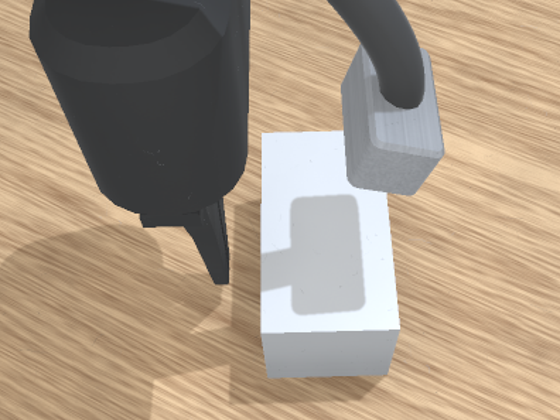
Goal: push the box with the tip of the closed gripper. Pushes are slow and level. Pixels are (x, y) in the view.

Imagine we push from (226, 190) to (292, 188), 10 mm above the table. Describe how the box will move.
It slides, and turns clockwise by about 15° (seen from above).
